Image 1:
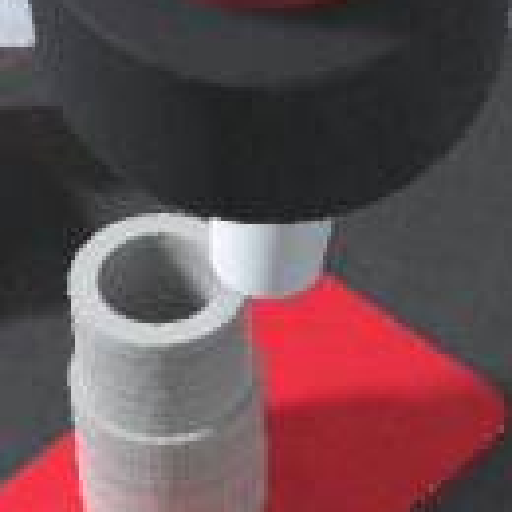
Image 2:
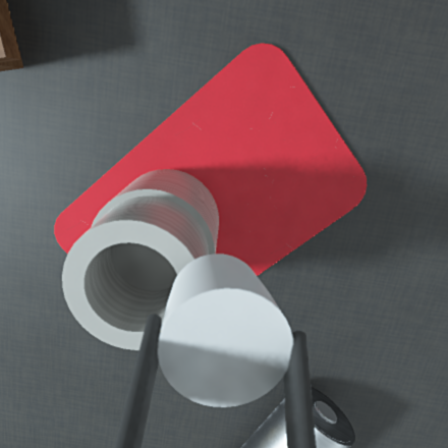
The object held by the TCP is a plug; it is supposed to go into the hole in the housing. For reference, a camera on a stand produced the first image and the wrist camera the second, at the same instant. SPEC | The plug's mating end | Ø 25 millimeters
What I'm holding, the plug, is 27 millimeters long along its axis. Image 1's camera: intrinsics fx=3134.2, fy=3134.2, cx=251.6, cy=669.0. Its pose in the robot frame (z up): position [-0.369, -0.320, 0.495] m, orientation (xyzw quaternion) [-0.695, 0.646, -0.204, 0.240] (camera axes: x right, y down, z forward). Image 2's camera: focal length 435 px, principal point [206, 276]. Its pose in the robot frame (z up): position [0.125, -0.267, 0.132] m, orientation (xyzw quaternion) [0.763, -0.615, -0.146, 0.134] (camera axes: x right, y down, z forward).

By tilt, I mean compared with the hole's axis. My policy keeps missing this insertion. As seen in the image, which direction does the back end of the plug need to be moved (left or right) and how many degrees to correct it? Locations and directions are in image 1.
Left, 5.9 degrees
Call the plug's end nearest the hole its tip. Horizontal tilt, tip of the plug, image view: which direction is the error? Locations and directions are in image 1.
Left
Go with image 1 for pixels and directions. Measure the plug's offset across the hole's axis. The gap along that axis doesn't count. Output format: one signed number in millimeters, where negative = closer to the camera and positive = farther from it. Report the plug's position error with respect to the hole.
1.4
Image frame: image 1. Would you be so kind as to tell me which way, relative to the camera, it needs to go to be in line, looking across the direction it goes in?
Toward the camera
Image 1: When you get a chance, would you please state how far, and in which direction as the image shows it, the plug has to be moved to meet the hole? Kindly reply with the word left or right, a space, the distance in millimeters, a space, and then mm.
left 22.0 mm
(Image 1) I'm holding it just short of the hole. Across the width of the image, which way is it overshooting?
To the right.
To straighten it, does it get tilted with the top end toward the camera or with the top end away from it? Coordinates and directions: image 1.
Top toward
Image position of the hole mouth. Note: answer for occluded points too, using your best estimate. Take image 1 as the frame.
[159, 278]
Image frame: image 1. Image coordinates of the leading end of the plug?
[266, 259]
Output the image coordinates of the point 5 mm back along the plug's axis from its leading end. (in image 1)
[268, 241]
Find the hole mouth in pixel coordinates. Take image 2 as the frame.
[132, 289]
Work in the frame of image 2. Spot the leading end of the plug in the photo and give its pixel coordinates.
[216, 296]
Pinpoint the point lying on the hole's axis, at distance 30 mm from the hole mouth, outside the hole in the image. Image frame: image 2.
[99, 351]
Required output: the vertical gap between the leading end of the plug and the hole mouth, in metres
0.0023
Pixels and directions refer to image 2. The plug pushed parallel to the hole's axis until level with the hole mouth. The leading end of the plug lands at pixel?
[216, 292]
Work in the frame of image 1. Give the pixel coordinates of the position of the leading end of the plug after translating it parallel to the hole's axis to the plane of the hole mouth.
[266, 267]
